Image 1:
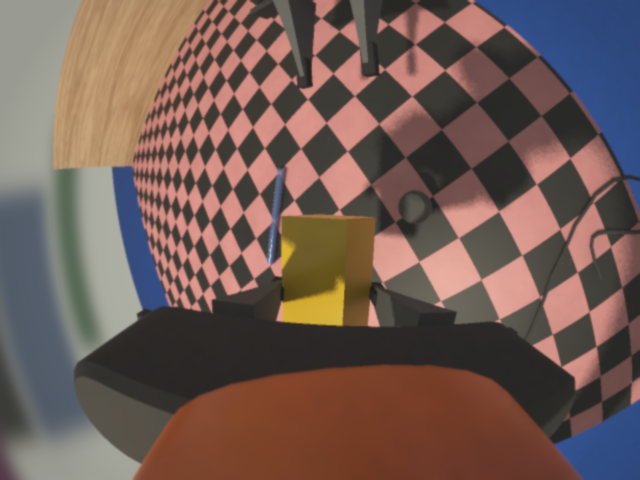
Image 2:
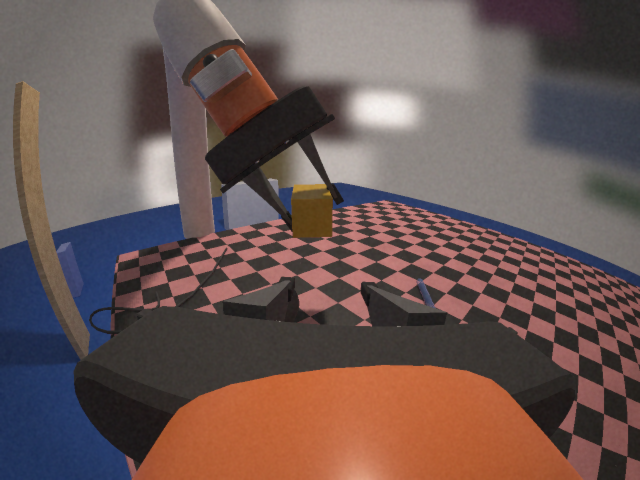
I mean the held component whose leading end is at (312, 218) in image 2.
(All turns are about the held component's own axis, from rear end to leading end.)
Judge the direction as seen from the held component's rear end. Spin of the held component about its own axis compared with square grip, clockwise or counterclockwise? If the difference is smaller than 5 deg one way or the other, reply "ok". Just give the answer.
counterclockwise
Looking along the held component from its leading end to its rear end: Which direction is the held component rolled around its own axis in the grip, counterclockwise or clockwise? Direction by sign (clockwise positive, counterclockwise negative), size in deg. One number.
32
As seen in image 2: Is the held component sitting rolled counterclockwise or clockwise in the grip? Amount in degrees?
32 deg clockwise
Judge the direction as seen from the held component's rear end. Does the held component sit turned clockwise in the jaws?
no
